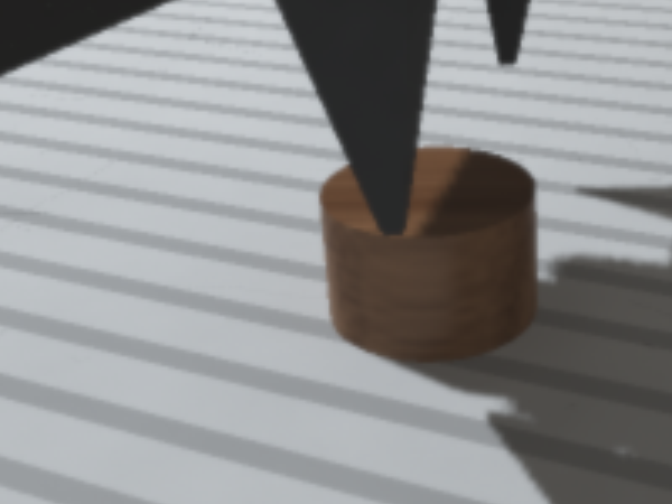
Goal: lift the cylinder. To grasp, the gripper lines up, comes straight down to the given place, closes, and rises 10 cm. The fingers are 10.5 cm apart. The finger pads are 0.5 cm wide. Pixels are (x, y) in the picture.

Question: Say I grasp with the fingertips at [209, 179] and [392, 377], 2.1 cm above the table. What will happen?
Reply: The fingers miss it, and close on air.
